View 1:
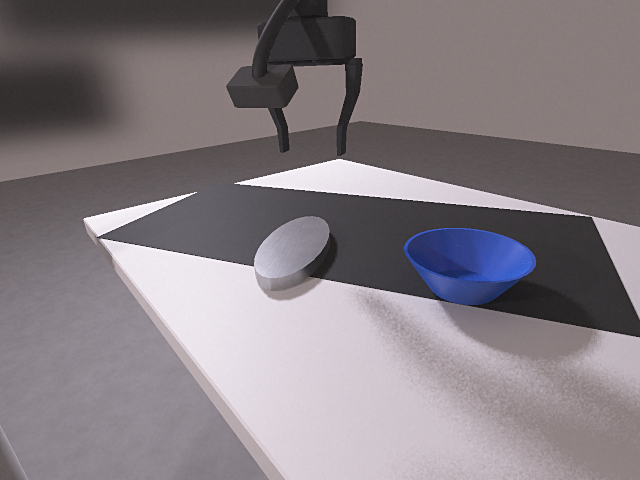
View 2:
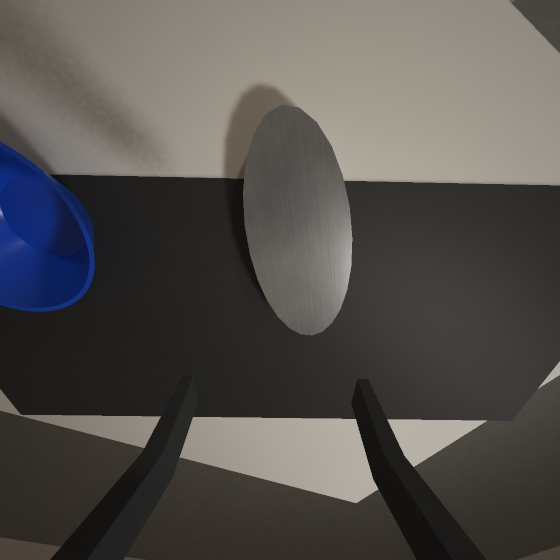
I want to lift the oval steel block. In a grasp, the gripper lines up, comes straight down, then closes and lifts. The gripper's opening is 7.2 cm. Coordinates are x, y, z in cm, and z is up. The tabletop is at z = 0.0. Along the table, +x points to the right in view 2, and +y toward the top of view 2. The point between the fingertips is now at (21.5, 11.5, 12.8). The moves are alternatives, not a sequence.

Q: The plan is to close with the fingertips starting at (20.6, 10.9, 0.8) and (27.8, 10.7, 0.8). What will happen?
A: A finger hits the oval steel block on the way in.

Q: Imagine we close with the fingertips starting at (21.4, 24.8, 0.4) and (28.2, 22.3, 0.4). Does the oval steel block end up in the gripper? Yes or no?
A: No

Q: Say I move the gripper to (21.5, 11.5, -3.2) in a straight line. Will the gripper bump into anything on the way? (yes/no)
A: yes
